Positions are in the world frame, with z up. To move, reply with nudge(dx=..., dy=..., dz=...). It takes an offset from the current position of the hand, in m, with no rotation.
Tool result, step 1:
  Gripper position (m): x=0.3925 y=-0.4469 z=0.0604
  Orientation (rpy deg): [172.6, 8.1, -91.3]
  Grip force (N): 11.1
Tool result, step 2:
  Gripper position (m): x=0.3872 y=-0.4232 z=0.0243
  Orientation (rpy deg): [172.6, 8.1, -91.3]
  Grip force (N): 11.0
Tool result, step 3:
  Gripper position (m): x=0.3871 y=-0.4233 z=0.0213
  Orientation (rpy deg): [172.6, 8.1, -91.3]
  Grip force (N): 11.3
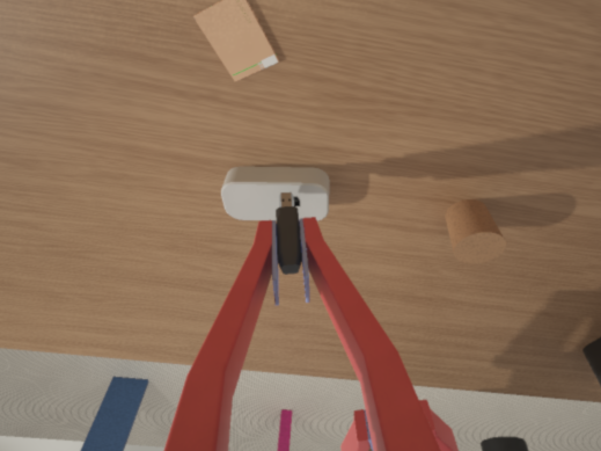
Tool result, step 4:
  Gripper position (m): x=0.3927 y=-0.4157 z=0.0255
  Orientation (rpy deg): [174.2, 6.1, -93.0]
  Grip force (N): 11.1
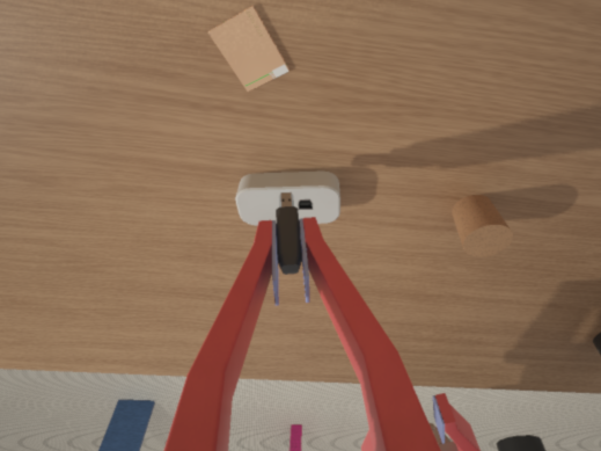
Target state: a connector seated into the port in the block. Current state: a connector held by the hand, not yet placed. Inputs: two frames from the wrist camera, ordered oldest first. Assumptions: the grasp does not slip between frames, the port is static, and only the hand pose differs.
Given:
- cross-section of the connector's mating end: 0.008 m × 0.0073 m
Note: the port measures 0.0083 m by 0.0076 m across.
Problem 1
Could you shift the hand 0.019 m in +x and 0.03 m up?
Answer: nudge(dx=0.0190, dy=0.0000, dz=0.0300)
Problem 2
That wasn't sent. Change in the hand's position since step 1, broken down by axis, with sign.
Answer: x=0.0002 y=0.0312 z=-0.0349
